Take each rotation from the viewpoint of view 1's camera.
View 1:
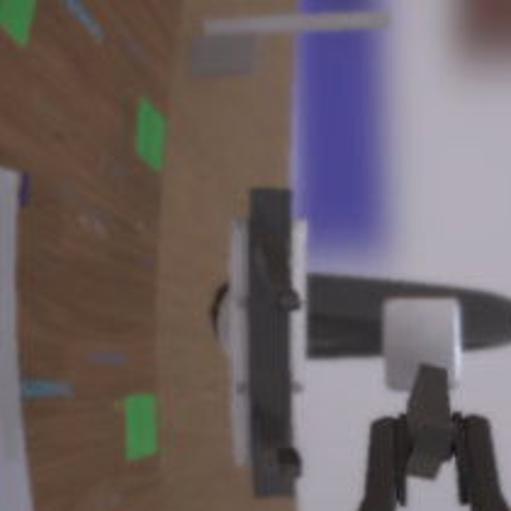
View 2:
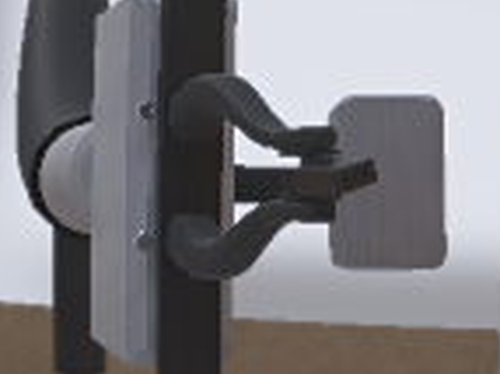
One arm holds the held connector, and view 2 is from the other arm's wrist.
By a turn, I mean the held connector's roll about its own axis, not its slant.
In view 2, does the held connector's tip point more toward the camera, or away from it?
toward
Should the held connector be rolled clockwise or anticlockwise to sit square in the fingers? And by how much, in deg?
anticlockwise, 19°
